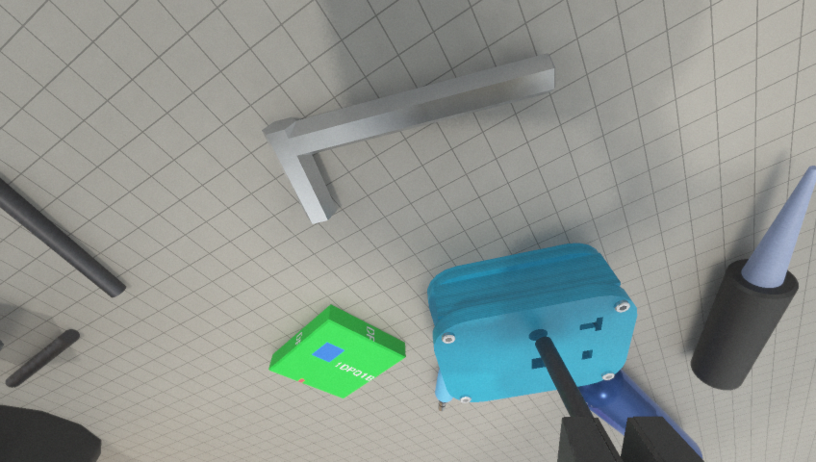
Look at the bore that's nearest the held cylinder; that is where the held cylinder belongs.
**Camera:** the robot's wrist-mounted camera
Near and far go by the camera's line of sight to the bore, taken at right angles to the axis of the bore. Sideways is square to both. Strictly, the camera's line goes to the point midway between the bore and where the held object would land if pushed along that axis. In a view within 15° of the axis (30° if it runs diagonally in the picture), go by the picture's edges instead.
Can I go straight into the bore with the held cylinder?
Not yet. Swing the held cylinder's back end 5° to the left and 5° further from the camera, pivoting on its leading end. Move the held cylinder 0.6 mm to the left. Then push it straight in.
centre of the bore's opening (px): x=538, y=335
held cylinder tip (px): x=543, y=342
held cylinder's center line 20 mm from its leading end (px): x=575, y=405
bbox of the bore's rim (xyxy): [528, 329, 547, 340]
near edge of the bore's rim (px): x=536, y=329
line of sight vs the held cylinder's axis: 54°
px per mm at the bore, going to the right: 3.4
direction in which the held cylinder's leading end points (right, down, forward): [-0.09, -0.52, 0.85]
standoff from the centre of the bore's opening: 3.1 mm
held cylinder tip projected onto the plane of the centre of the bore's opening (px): x=539, y=333
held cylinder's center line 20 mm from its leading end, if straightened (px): x=570, y=410
